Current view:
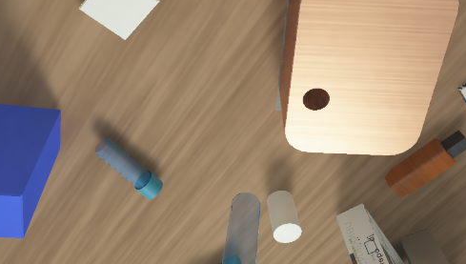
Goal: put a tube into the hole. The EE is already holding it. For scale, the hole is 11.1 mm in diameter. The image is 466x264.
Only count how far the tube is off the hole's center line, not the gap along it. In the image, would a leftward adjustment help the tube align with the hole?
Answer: No
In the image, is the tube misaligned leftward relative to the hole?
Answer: Yes
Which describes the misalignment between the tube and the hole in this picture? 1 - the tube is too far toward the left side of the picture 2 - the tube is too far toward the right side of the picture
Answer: 1
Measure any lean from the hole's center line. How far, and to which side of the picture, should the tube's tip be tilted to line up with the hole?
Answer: 6° to the left
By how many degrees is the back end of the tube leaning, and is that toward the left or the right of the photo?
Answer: 6°, toward the left.
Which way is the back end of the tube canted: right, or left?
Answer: It's canted left.
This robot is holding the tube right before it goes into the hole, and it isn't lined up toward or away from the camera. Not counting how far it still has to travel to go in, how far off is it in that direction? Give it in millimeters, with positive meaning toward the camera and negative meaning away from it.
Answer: -2 mm
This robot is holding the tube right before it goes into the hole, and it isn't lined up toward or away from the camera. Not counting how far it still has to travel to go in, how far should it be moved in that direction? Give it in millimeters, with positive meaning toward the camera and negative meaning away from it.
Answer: +2 mm
